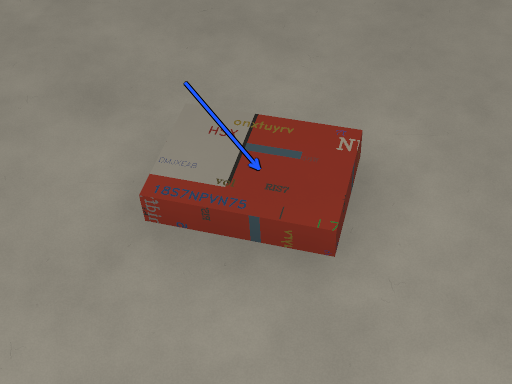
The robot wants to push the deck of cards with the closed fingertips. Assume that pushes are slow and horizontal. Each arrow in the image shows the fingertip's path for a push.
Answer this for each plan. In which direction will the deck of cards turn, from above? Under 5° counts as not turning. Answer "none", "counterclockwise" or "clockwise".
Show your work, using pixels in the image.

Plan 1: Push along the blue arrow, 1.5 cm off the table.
Center of mass: (255, 174)
Path: (185, 83) to (258, 168)
Looking along the push, its line passes 0.1 cm left of the center of mass.
The fingertip meets that side 46° from head-on, so it slides along it, and the force ends up right of the center of mass.
That turns it counterclockwise.
Answer: counterclockwise
